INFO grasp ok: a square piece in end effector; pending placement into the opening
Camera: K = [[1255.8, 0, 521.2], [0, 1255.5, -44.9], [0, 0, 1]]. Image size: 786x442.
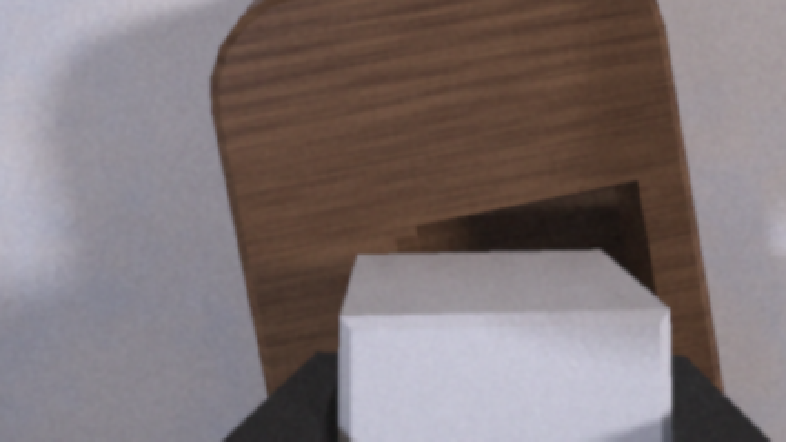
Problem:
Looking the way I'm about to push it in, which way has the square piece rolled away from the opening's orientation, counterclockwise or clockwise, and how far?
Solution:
Clockwise, 10.6°.

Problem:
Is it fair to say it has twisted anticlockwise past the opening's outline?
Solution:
No

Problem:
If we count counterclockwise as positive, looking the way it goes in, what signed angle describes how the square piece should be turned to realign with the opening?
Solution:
10.6°

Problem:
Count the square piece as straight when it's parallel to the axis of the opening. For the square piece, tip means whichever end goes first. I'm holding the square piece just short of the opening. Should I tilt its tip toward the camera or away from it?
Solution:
Toward the camera.

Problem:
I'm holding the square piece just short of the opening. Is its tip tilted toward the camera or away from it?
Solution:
Away from the camera.

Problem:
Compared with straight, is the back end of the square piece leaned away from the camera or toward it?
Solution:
Toward the camera

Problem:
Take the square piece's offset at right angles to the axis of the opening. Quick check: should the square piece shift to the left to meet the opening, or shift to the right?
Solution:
It should shift to the right.
